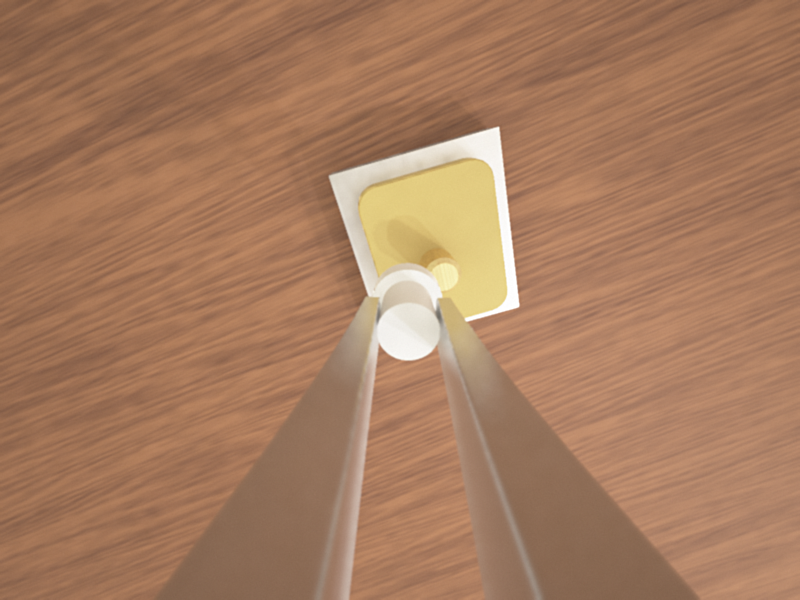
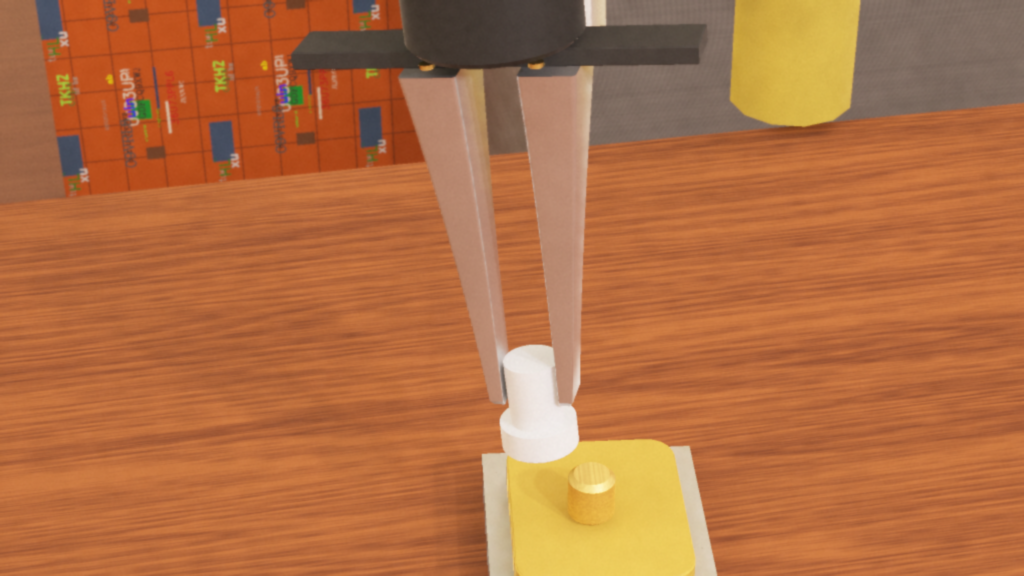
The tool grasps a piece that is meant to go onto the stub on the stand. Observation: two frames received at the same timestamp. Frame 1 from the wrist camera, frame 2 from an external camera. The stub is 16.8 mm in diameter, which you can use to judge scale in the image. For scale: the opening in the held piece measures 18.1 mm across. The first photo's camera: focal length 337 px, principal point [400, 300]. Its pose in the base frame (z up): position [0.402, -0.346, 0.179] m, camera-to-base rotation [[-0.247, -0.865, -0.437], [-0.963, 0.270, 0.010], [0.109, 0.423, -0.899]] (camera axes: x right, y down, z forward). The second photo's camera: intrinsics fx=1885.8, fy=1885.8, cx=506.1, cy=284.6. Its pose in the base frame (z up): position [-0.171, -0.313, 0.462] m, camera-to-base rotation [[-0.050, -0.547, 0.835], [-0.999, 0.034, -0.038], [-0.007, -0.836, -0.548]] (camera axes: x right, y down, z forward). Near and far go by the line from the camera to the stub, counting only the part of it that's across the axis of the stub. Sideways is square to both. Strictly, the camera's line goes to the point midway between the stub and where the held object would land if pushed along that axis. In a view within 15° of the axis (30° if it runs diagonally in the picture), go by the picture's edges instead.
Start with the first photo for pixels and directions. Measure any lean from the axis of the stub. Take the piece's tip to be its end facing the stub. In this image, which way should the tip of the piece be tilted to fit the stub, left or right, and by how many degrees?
Left, 4 degrees
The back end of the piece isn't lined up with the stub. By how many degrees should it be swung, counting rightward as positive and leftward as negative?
+4°
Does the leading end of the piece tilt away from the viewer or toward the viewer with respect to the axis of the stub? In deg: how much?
away, 7°
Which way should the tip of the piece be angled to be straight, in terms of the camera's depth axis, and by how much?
Toward the camera, 7°
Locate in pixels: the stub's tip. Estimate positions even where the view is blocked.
[443, 277]
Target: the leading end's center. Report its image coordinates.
[406, 295]
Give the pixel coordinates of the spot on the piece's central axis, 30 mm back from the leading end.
[408, 327]
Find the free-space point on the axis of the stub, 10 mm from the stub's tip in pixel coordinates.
[449, 286]
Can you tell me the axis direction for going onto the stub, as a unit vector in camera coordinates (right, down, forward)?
[-0.11, -0.42, 0.90]
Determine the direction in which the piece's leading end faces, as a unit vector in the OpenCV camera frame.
[0.00, -0.35, 0.94]
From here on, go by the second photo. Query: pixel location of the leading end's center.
[540, 442]
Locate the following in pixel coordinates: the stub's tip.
[591, 473]
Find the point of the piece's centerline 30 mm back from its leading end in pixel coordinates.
[532, 367]
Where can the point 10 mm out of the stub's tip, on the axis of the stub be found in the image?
[592, 451]
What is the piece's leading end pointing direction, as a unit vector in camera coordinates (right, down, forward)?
[0.10, 0.88, 0.46]
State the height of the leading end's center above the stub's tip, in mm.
12.6 mm
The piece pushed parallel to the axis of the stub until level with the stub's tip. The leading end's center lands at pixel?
[540, 470]
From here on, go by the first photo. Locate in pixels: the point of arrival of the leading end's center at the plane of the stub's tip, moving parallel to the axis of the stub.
[403, 283]
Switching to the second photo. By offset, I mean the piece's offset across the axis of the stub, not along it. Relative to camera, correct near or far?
Near
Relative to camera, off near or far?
Far
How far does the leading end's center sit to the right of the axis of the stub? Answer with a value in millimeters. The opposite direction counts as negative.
-18.0
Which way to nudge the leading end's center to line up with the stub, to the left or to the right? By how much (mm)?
right, 18.0 mm
